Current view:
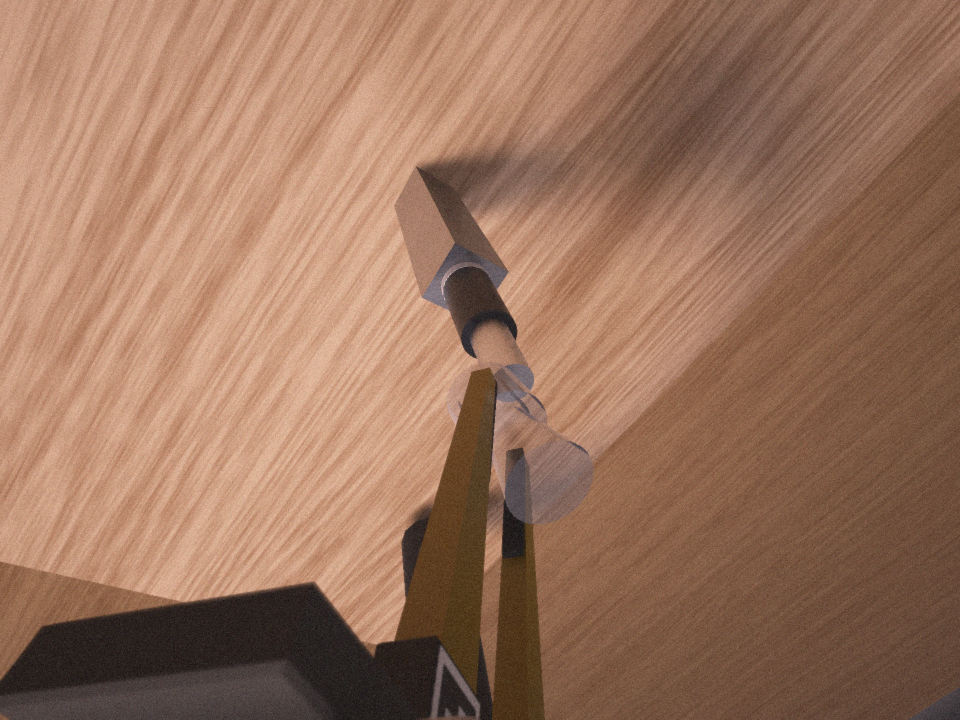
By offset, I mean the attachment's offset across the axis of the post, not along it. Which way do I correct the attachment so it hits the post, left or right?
right
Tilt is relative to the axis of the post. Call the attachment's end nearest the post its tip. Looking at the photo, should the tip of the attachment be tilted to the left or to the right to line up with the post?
To the right.
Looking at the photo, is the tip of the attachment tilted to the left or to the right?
To the left.
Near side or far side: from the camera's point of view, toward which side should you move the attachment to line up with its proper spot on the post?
Far side
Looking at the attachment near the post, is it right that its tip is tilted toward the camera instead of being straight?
No
